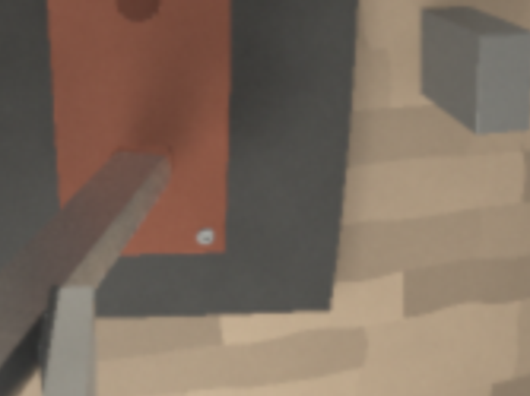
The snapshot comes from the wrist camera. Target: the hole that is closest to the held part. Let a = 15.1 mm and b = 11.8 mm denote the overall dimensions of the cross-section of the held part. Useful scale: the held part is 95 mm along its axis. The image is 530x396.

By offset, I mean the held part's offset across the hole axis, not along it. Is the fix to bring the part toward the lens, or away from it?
Away from the lens, 1.7 mm.
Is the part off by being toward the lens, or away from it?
Toward the lens, 1.7 mm.
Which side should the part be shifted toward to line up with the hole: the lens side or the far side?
the far side
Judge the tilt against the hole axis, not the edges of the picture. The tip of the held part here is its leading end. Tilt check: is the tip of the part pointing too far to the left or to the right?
right
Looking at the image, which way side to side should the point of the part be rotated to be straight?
Left
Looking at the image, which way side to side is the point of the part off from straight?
Right
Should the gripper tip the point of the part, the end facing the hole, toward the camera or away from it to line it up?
Toward the camera
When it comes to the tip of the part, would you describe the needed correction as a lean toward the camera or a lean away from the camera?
Toward
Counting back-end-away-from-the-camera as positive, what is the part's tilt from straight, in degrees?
-2 degrees
